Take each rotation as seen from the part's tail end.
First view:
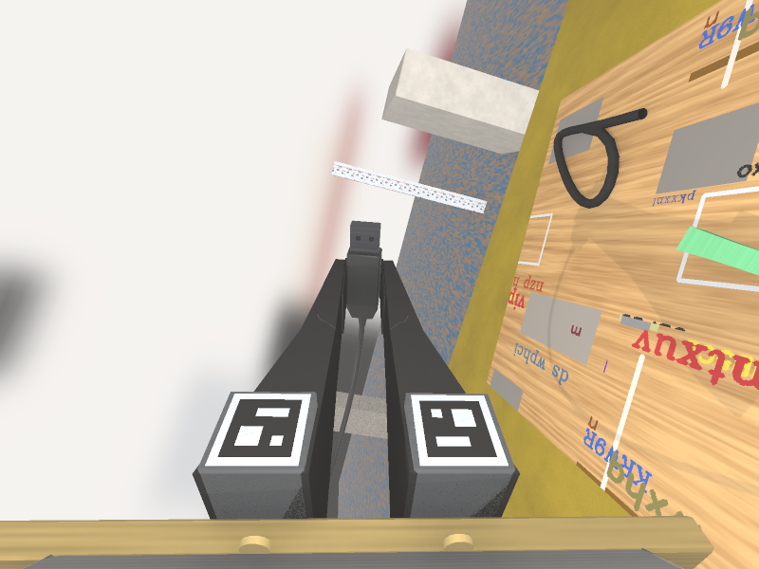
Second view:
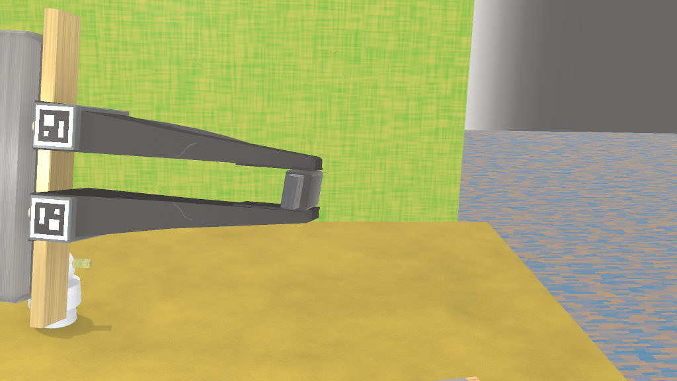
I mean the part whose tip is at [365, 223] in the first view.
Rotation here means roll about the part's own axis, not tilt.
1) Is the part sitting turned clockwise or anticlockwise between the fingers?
anticlockwise
